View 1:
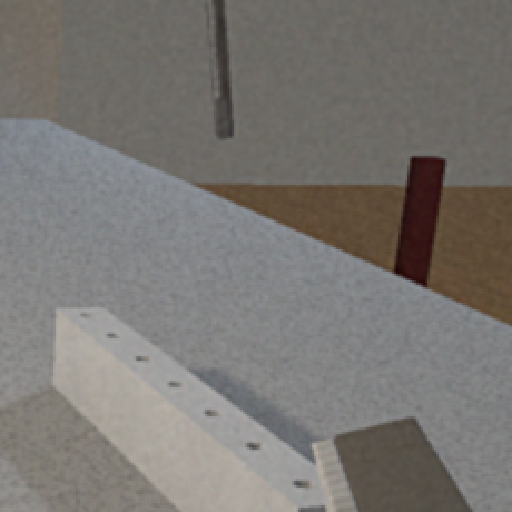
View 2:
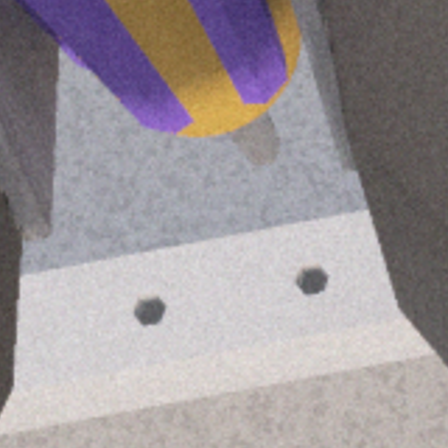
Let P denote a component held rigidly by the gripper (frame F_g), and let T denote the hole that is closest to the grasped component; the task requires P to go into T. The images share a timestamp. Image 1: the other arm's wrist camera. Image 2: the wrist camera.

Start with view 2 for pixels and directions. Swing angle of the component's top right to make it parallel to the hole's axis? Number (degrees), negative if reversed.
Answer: -1
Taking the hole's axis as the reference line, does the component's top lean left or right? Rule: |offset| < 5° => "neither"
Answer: neither
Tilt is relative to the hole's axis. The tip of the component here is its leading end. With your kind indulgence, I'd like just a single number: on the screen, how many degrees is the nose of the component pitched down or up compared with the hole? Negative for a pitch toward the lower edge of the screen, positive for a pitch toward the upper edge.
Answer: +10°
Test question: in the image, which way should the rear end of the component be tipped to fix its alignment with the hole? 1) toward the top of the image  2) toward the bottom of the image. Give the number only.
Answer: 1
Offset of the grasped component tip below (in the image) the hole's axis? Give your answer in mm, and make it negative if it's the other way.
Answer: +4.2
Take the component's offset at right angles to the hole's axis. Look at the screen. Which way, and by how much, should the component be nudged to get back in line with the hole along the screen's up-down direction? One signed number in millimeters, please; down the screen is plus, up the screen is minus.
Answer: -4.2 mm
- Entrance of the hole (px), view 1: x=213, y=413
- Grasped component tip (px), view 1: x=224, y=137
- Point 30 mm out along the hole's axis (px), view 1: x=224, y=303
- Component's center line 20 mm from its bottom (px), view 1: x=219, y=53
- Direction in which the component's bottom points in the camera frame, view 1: [0.11, 0.91, 0.41]
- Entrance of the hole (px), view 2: x=311, y=278
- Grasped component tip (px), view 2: x=261, y=146
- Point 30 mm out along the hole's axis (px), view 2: x=293, y=220
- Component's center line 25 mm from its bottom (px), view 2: x=240, y=107
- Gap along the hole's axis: 72.1 mm
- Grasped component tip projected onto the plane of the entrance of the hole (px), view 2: x=315, y=306
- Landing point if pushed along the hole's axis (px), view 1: x=198, y=413
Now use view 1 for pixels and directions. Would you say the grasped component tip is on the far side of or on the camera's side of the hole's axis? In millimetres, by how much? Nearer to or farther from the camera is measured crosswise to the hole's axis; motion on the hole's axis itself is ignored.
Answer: 1.6 mm to the camera's side
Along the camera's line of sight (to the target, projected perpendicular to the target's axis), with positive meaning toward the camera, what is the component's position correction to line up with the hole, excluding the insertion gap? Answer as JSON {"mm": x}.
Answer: {"mm": -1.6}
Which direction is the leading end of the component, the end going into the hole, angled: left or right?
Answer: right
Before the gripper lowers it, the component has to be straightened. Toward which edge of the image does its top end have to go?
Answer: Right
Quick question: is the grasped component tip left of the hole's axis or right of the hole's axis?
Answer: Left
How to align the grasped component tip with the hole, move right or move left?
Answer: Right
